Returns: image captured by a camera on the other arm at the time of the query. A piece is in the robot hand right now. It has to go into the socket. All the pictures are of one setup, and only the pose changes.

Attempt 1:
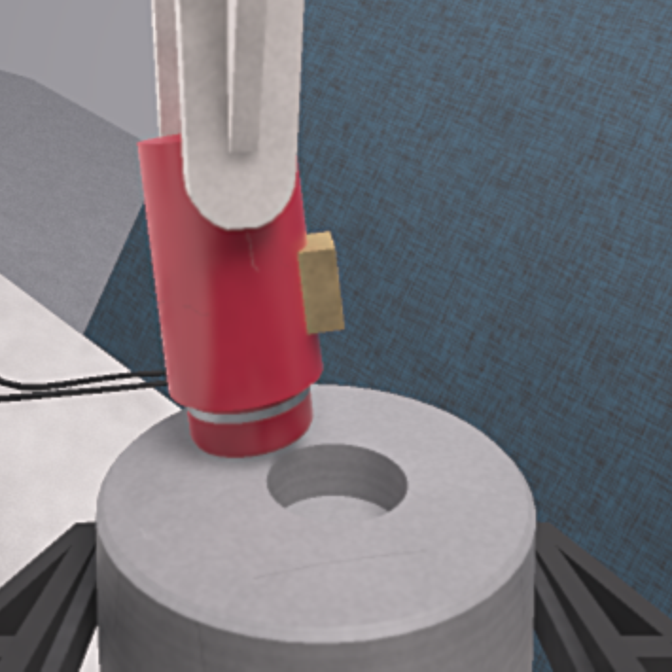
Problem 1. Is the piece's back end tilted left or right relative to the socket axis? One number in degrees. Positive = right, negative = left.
-7
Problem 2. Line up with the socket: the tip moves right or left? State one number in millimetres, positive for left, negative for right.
-10
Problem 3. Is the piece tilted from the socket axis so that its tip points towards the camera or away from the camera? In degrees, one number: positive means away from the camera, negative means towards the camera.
-2
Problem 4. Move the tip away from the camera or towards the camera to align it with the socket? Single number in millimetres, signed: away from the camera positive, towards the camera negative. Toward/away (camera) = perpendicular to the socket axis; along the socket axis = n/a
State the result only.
-9

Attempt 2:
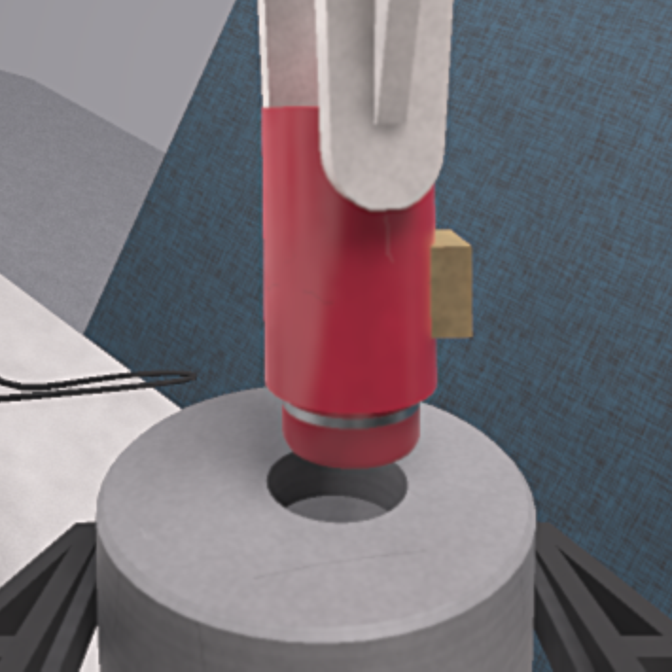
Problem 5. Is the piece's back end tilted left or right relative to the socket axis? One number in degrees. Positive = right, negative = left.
-1
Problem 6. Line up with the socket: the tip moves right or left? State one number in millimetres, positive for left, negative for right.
2
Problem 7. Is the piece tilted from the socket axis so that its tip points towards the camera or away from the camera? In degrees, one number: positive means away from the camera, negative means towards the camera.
-3
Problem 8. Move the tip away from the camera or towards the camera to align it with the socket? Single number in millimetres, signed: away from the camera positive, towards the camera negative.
-1

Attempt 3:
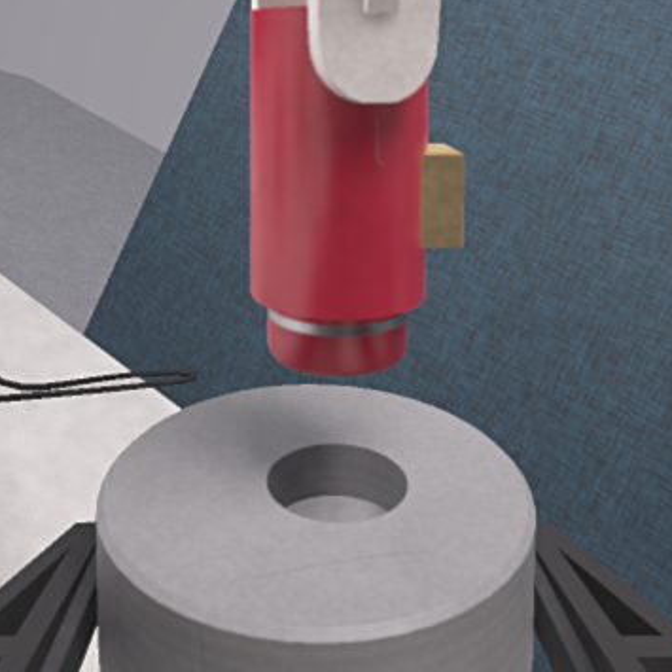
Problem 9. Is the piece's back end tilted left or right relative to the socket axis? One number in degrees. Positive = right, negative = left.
0
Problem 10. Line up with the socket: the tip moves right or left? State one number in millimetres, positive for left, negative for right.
0
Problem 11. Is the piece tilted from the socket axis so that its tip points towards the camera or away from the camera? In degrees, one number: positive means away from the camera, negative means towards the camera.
0
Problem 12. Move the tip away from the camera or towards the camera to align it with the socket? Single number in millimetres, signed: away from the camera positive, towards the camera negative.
0
